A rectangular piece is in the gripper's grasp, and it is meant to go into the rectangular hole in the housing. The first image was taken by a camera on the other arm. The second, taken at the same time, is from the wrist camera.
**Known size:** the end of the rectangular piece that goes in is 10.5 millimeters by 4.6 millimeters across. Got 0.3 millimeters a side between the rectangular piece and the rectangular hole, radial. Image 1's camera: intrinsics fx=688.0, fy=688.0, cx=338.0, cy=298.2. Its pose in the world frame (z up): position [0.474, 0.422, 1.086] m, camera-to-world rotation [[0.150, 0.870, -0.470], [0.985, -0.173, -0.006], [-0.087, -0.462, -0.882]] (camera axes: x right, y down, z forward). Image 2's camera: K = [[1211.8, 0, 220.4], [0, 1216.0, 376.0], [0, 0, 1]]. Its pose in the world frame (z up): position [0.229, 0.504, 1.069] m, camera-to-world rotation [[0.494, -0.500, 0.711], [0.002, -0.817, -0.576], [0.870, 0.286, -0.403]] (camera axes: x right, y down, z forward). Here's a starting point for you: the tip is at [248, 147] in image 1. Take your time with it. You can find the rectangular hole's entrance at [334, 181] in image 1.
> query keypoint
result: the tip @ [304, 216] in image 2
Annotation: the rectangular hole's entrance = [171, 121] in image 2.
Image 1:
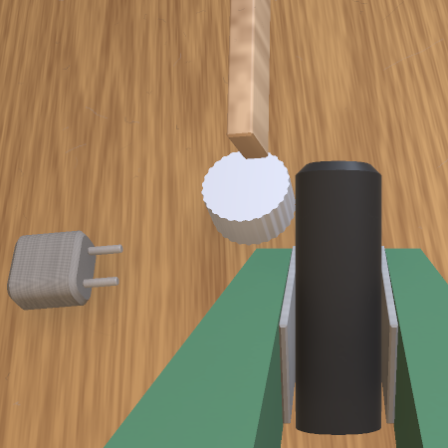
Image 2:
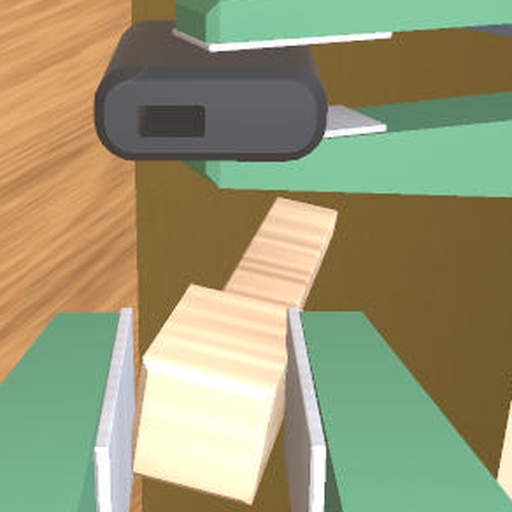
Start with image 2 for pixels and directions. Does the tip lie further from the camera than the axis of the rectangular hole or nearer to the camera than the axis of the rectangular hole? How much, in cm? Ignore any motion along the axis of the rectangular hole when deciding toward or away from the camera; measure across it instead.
1.58 cm further
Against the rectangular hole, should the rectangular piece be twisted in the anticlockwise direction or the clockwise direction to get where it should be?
anticlockwise
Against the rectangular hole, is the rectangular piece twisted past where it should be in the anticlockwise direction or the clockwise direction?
clockwise
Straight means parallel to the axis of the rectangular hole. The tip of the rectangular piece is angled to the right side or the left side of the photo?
It is angled to the right side.
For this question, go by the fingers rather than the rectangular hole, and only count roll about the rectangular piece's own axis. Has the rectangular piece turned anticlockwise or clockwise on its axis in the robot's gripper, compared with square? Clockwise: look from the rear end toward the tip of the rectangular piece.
Clockwise
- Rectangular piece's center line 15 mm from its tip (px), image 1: [249, 68]
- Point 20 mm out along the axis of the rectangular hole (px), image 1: [334, 83]
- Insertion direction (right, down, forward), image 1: [0.00, 1.00, 0.02]
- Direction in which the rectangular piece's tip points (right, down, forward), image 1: [0.01, 0.98, -0.19]
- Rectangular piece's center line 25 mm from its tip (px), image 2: [279, 268]
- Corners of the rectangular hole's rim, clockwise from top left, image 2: [137, 105], [205, 105], [205, 137], [138, 137]
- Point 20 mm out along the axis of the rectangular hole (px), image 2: [165, 154]
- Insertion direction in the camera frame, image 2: [0.00, -0.43, 0.90]
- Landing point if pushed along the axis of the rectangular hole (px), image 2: [303, 211]
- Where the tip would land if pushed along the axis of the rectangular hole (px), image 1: [248, 162]
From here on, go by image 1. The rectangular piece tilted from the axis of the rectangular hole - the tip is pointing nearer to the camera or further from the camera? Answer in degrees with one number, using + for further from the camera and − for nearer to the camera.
-12
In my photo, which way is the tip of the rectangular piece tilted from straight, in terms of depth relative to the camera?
Toward the camera
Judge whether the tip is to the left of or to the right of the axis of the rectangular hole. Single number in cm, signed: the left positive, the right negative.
1.64
